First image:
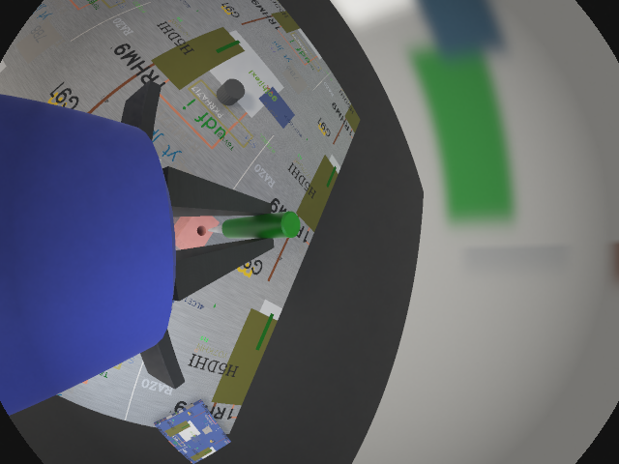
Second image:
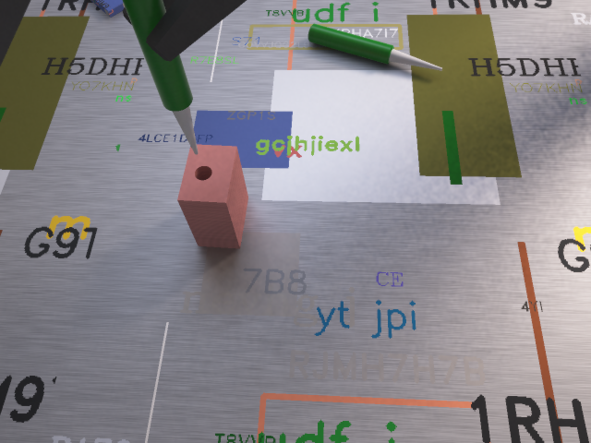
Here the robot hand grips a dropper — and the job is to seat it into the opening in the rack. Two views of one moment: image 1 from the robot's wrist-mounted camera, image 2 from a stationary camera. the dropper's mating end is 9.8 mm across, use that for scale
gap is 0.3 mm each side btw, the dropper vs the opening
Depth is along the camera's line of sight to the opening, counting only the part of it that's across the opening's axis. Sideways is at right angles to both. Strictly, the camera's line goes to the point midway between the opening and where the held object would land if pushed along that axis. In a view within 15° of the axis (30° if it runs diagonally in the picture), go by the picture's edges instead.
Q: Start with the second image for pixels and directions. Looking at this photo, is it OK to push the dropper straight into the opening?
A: Yes. It's lined up and straight, so slide it straight in.
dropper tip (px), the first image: (208, 230)
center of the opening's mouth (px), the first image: (201, 230)
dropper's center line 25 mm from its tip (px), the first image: (220, 229)
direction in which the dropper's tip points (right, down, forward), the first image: [-0.76, 0.02, 0.64]
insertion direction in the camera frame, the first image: [-0.76, 0.03, 0.65]
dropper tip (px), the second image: (196, 153)
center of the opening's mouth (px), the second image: (203, 173)
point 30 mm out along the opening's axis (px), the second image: (192, 140)
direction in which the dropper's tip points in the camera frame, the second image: [0.05, 0.50, 0.86]
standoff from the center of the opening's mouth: 18.6 mm
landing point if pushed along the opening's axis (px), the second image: (203, 172)
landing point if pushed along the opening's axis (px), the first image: (201, 230)
